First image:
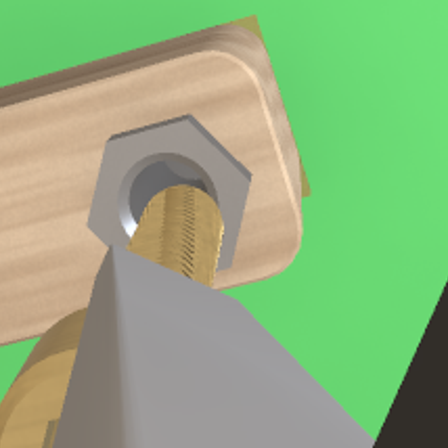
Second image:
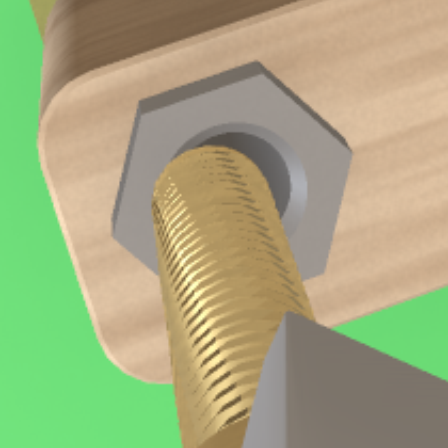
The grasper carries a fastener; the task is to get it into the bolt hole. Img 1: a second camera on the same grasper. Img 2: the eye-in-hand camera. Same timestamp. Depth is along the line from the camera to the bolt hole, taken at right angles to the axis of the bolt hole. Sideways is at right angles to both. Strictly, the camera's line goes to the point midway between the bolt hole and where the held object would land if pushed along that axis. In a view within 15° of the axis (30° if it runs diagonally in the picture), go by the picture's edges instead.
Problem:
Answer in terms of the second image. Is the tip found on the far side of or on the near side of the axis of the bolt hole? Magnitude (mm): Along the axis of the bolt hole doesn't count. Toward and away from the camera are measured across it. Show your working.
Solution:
The second image: tip at [210, 201], bolt hole at [234, 195]
The first image: tip at [183, 225], bolt hole at [167, 204]
Let g be the gap along the axis, d the offset away from the second image's camera, and s the offset to the right in the second image
s ≈ -3.3 mm
In the second image it looks -0.2 mm out along the axis: 0.37 g + 0.93 d + 0.02 s = -0.2
In the first image it looks 2.2 mm out along the axis: 0.28 g - 0.76 d + 0.59 s = 2.2
Solving: g = 6.9 mm, d = -2.9 mm
=> 2.9 mm to the near side
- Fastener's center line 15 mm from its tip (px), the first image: [174, 249]
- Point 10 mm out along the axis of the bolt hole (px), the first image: [161, 218]
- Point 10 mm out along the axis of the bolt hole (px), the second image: [242, 223]
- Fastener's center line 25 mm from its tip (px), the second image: [229, 281]
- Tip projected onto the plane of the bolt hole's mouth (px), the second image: [205, 182]
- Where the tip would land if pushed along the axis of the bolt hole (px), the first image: [186, 215]
